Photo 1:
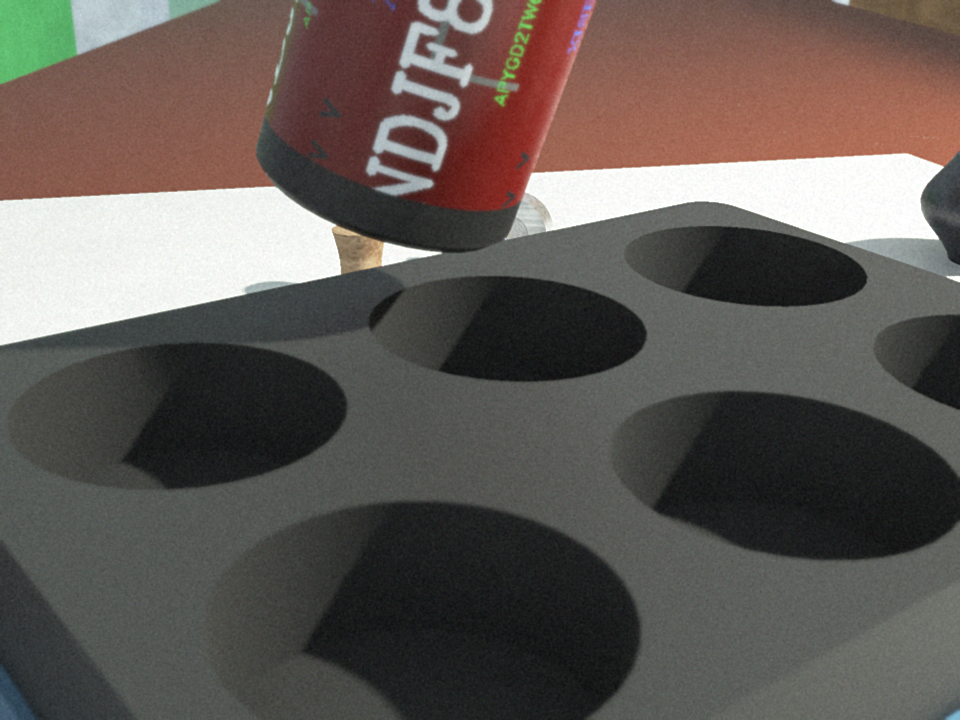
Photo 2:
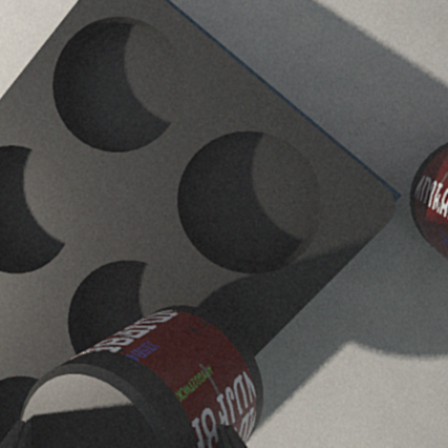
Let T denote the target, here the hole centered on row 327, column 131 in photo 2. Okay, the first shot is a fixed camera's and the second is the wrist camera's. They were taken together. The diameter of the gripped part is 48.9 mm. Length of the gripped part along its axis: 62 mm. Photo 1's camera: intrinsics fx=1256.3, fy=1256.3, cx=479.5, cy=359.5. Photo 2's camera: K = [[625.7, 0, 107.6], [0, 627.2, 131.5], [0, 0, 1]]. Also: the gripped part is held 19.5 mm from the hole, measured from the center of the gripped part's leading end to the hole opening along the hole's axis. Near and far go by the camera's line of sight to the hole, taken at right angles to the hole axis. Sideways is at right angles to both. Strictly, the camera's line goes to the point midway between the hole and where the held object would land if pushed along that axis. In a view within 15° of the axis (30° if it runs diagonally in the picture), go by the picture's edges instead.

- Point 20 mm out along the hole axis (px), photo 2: (118, 346)
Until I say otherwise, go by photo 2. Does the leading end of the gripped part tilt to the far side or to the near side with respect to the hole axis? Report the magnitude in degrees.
8 degrees to the near side
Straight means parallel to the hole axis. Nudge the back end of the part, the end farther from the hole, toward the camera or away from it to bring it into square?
Toward the camera
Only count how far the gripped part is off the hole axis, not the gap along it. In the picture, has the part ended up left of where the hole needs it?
No
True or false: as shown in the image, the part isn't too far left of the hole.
True
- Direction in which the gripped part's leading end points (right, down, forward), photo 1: [-0.32, 0.84, 0.43]
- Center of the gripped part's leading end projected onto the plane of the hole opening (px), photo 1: (382, 293)
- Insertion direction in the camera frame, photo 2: [0.27, -0.02, 0.96]
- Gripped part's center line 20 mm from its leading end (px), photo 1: (415, 93)
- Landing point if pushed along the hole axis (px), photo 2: (201, 355)
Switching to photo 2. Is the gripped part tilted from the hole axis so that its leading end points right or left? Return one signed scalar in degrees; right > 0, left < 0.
15
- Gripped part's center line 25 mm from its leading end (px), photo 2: (159, 406)
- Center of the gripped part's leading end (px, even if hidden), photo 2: (193, 377)
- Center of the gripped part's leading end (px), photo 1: (383, 194)
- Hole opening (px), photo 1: (507, 323)
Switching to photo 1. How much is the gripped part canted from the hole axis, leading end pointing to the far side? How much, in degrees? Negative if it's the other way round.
4
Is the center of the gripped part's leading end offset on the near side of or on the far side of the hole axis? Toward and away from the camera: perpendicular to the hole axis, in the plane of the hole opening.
Far side
